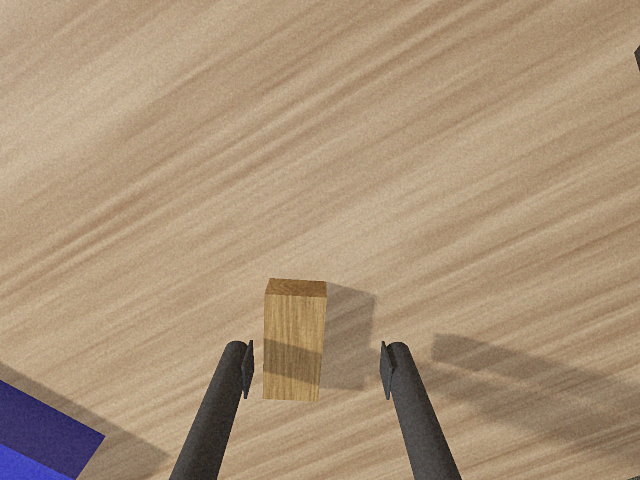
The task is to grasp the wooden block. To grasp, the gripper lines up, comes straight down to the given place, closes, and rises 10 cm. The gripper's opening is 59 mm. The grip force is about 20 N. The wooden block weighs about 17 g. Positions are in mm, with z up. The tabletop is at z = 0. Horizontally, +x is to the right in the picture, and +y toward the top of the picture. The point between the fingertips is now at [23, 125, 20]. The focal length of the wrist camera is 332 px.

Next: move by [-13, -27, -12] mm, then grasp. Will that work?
Yes

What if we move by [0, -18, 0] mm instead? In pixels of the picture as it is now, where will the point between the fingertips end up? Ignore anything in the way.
[317, 386]

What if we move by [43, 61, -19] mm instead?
[409, 217]
